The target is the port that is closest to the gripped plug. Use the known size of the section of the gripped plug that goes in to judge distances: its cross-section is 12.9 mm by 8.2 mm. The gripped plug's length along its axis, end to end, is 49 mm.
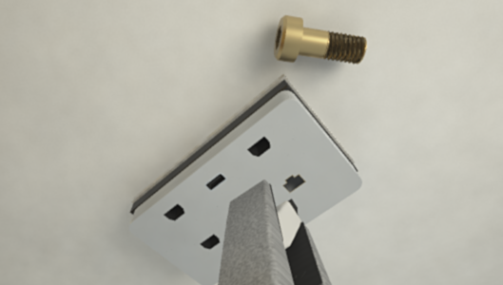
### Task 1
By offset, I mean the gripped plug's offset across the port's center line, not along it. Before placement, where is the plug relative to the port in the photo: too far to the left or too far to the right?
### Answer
It's too far to the right.

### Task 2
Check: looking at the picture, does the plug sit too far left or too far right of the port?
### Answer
Too far right

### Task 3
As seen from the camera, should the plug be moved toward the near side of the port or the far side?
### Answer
near

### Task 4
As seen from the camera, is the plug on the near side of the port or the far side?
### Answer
far

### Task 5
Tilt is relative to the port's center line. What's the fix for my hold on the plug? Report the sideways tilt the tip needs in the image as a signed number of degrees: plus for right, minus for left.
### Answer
-14°

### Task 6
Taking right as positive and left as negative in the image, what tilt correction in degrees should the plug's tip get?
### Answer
-14°

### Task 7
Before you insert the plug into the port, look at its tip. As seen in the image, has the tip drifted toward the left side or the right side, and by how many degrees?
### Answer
The right side, 14 degrees

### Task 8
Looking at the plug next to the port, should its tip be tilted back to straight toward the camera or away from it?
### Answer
Its tip should be tilted back toward the camera.

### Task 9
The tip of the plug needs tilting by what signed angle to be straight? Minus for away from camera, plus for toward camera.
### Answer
+27°
